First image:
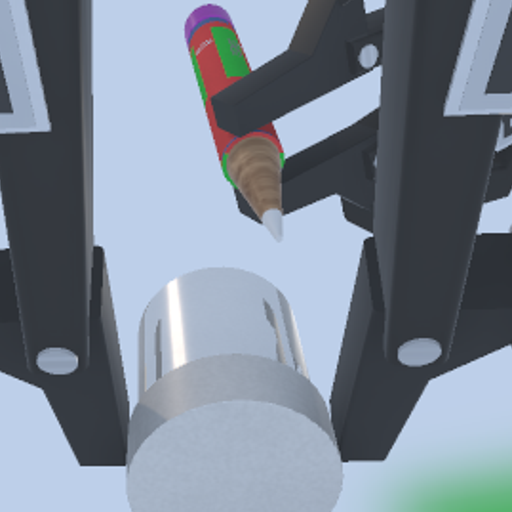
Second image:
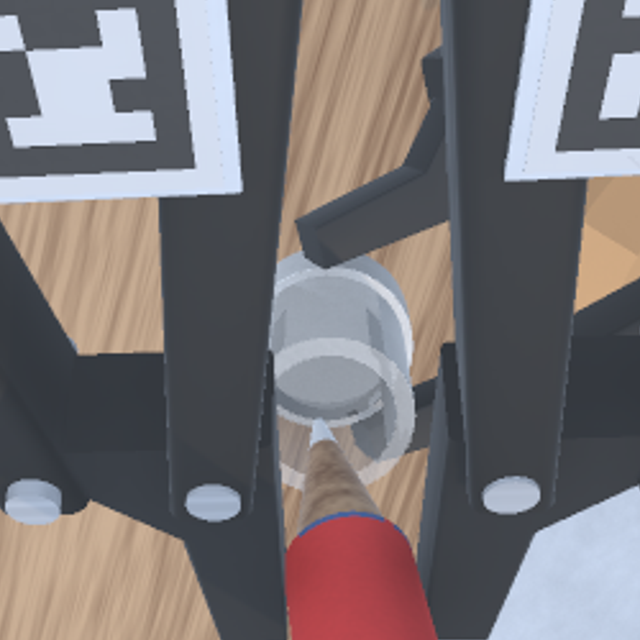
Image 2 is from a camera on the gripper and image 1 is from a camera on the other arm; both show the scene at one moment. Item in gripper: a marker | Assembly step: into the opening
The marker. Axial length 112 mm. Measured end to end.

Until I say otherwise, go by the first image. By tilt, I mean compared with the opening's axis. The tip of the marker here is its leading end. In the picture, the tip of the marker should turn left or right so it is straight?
left
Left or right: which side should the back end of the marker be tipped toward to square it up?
Right
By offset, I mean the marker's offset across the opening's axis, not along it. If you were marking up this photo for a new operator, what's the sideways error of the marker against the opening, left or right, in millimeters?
Right, 14.3 mm
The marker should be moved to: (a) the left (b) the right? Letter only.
a
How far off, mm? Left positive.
-14.3 mm
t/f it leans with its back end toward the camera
true
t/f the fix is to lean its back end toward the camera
false
